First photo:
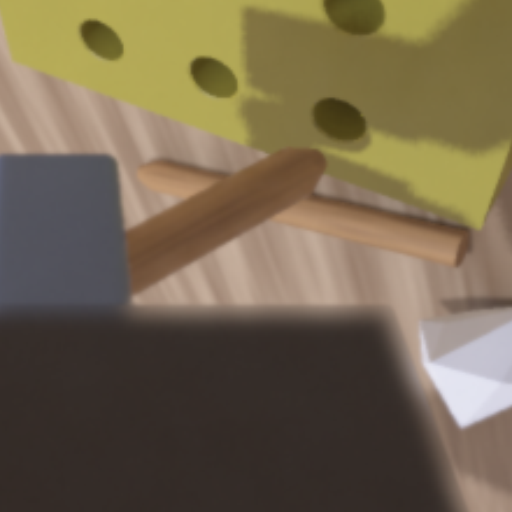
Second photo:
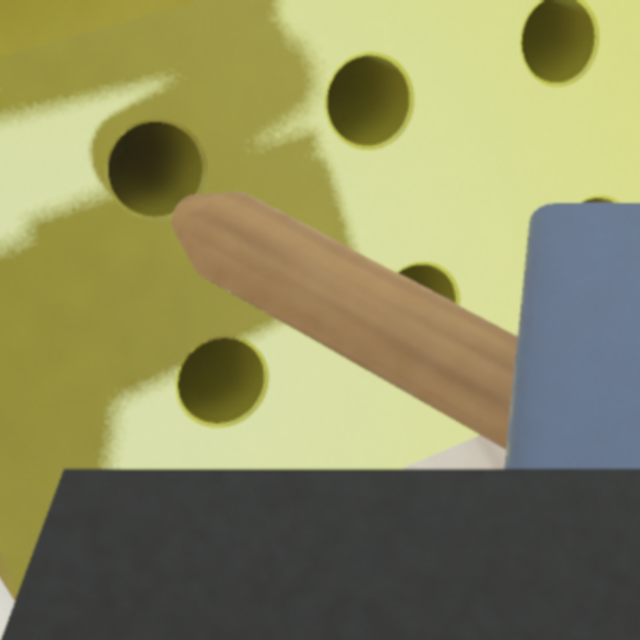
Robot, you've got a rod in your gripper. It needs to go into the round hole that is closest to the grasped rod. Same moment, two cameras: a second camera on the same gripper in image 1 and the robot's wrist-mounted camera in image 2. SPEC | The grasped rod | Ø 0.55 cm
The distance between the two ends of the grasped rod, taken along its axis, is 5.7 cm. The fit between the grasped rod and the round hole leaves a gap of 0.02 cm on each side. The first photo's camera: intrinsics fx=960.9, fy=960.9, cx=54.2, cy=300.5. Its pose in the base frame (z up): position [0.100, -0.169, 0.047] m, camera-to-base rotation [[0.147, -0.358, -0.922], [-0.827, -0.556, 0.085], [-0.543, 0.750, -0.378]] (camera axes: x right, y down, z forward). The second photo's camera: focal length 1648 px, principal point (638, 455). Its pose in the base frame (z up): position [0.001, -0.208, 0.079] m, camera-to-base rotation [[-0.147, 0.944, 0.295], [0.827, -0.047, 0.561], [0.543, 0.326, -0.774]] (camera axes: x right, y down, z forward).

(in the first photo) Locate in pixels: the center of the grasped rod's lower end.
(316, 161)
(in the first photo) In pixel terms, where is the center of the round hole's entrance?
(338, 121)
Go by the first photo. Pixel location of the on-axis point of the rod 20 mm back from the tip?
(172, 240)
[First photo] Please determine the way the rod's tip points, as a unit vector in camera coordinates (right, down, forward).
[0.78, -0.43, 0.46]
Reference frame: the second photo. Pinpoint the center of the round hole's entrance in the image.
(157, 170)
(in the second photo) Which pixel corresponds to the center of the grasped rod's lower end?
(190, 216)
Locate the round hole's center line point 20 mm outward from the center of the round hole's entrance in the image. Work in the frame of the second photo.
(278, 243)
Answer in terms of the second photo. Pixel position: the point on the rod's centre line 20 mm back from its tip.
(436, 351)
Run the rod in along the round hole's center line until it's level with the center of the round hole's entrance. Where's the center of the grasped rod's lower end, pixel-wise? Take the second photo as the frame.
(153, 192)
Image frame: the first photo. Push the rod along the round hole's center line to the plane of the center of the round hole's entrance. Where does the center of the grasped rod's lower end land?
(345, 115)
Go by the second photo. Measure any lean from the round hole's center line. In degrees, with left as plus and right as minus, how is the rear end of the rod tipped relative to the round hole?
-19.8°
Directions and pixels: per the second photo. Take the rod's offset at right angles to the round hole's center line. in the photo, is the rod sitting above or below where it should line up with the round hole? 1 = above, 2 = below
2
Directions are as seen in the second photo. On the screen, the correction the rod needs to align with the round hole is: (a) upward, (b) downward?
(a) upward
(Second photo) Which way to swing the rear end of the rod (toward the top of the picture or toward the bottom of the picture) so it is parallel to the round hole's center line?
up
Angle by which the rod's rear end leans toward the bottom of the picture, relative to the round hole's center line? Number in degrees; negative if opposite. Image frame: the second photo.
12.5
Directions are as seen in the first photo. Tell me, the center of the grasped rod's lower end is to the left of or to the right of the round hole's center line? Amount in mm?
right, 0.3 mm
